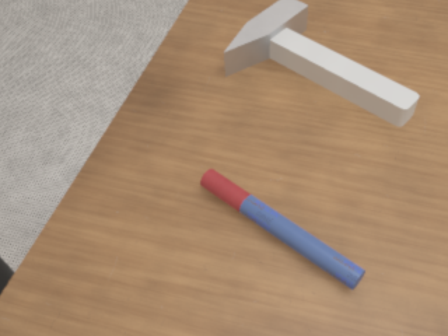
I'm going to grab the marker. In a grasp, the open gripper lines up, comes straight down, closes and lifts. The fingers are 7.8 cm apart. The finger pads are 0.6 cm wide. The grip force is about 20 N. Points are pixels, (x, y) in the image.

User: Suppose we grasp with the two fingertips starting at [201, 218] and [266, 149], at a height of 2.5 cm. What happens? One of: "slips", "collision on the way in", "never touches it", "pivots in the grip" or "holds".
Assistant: never touches it
